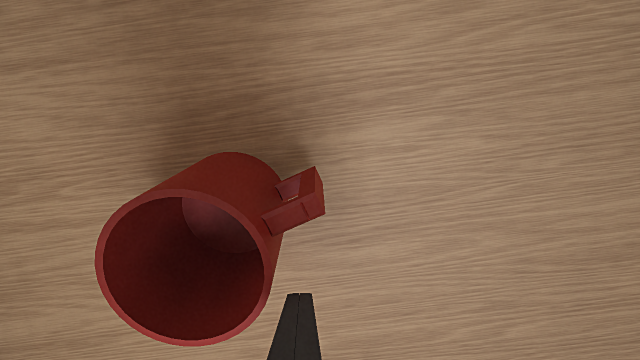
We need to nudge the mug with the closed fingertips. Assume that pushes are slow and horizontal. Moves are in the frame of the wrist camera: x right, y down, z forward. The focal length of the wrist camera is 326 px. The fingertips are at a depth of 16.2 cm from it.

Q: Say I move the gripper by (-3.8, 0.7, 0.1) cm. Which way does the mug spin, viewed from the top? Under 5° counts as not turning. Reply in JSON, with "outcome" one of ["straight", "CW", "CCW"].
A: {"outcome": "CW"}

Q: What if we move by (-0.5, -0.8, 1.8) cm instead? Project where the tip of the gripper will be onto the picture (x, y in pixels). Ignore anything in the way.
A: (293, 270)
